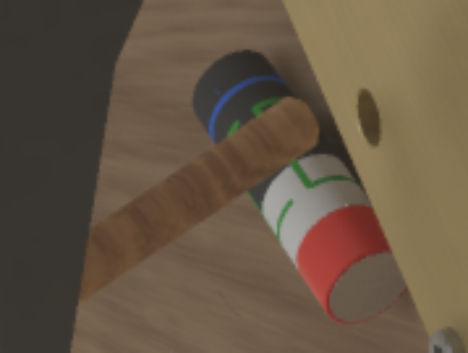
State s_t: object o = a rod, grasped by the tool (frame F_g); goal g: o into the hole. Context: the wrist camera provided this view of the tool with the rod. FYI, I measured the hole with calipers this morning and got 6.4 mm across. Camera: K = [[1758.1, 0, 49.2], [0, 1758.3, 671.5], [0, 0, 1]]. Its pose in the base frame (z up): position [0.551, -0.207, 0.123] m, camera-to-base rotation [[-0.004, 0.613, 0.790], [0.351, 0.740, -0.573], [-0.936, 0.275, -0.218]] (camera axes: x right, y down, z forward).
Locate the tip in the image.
(307, 117)
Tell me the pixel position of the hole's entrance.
(367, 118)
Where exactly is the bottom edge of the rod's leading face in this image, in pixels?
(316, 134)
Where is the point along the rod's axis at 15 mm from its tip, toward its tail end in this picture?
(194, 193)
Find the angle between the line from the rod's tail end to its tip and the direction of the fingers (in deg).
98
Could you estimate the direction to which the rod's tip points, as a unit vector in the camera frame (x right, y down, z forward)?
[0.83, -0.56, 0.04]
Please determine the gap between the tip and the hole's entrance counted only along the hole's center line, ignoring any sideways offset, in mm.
9.1
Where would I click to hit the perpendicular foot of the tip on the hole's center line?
(293, 139)
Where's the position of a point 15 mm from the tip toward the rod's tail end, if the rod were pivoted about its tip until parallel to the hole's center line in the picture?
(178, 152)
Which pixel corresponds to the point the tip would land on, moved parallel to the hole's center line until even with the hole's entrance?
(383, 95)
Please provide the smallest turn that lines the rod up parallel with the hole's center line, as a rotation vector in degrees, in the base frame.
[10, -14, -1]
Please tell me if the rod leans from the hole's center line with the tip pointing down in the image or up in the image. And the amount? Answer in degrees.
17 deg up
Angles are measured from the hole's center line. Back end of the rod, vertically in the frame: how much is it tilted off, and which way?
17°, down
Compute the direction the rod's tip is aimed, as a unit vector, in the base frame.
[-0.32, -0.15, -0.94]
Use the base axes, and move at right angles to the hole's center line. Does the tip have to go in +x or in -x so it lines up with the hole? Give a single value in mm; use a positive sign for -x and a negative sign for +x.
-5.1
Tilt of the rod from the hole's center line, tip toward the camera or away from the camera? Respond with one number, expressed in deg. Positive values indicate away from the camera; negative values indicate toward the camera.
-1
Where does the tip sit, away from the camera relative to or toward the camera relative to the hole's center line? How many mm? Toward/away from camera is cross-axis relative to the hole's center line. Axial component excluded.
5.8 mm toward
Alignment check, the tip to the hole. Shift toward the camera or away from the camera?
away
